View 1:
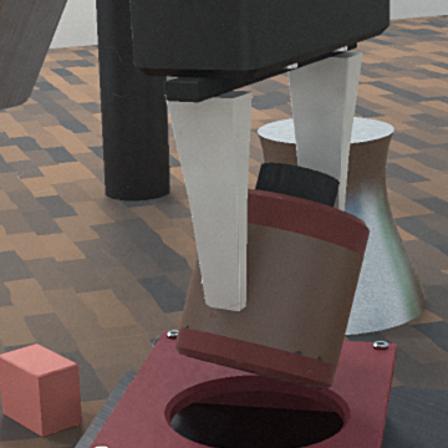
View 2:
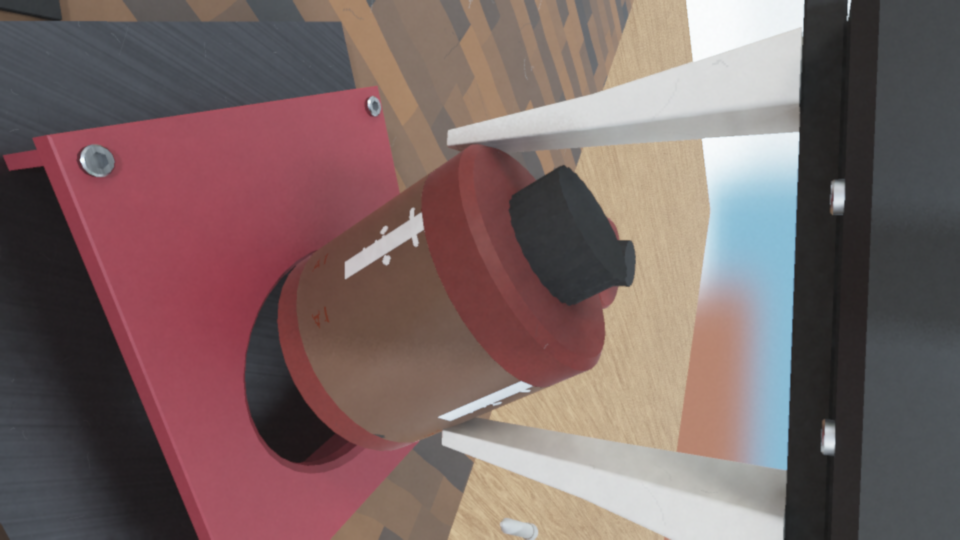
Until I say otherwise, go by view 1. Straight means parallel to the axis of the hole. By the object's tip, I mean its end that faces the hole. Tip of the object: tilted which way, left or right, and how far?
14.3° to the left

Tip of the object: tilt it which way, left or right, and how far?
14.3° to the right

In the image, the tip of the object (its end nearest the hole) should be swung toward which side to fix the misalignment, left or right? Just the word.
right

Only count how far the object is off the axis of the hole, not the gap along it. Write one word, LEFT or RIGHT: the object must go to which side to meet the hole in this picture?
RIGHT

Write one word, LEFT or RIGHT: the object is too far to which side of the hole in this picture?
LEFT

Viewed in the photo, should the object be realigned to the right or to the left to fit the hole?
Right

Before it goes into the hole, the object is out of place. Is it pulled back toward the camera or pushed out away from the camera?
Pushed out

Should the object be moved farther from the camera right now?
No

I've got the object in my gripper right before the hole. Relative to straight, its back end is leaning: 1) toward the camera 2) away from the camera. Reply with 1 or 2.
2

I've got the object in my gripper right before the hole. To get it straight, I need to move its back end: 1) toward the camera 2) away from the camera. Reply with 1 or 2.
1
